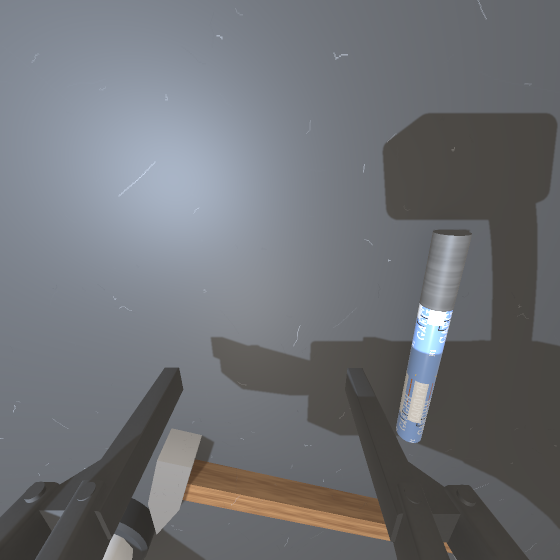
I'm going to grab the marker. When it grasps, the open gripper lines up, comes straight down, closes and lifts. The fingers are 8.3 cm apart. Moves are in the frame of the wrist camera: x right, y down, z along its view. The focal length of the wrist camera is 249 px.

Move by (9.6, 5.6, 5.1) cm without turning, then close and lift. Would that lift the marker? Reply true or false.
true

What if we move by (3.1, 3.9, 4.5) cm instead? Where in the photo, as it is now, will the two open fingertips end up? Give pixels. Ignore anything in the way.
(251, 409) and (373, 409)

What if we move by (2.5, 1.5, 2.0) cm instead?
(237, 391) and (379, 392)
